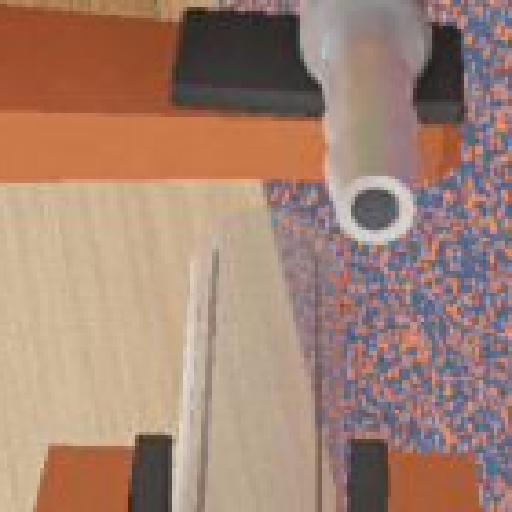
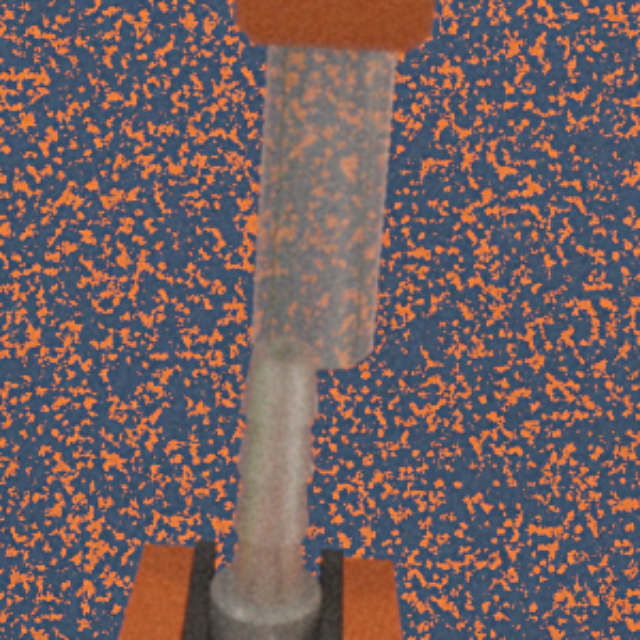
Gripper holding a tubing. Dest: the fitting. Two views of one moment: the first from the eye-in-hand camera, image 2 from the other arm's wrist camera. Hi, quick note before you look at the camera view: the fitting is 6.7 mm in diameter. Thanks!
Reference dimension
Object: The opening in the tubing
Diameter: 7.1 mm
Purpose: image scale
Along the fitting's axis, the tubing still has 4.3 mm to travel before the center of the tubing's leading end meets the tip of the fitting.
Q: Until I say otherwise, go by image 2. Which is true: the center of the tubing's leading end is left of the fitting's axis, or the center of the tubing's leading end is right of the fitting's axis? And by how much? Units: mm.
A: 2.3 mm right
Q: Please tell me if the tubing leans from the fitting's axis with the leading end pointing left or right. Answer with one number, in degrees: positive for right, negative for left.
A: 1
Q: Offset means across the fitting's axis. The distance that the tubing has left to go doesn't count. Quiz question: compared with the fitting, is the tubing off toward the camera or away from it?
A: Toward it
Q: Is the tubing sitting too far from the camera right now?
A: No
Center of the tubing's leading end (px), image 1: (265, 269)
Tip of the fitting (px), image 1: (375, 209)
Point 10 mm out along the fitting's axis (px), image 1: (380, 293)
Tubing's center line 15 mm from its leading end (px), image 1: (262, 405)
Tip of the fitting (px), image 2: (283, 350)
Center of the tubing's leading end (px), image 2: (312, 344)
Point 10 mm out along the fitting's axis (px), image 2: (291, 242)
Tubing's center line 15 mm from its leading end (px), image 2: (324, 169)
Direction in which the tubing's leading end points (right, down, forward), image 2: [-0.07, 0.96, 0.28]
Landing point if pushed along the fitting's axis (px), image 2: (308, 392)
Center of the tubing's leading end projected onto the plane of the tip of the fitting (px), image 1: (266, 233)
